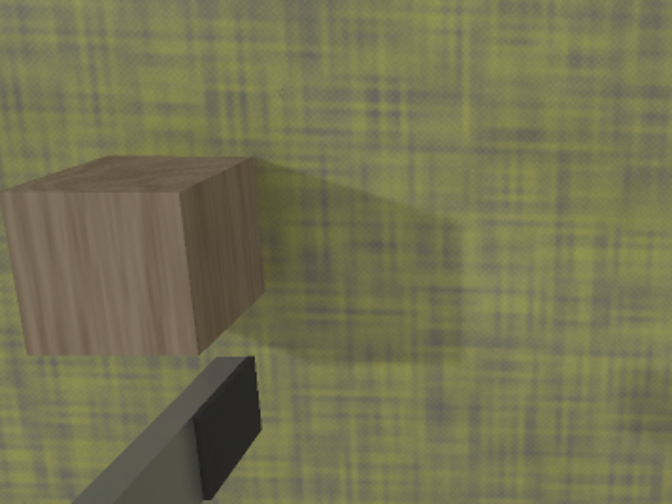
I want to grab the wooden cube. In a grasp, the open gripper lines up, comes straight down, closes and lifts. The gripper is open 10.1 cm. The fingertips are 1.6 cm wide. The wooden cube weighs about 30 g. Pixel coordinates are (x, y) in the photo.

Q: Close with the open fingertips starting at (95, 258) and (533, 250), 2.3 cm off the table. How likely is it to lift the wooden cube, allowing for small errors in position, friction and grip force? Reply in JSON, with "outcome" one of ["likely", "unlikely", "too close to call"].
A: {"outcome": "unlikely"}
